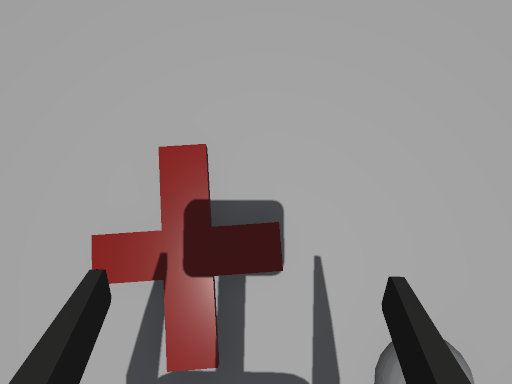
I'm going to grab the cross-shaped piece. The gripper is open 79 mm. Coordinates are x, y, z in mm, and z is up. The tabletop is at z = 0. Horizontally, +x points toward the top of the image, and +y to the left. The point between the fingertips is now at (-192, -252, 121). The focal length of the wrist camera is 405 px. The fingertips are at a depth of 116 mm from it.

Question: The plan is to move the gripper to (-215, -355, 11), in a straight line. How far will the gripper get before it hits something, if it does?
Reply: All the way

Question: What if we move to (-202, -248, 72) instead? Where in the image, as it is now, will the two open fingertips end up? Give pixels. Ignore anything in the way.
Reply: (140, 300) and (337, 304)

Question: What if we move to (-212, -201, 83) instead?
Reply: (2, 330) and (216, 334)

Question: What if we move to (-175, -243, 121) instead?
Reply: (82, 222) and (353, 229)

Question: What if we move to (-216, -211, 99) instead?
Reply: (2, 354) and (243, 359)

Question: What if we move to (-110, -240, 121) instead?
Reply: (86, 16) and (336, 25)

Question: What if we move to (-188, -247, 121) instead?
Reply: (92, 267) and (367, 273)
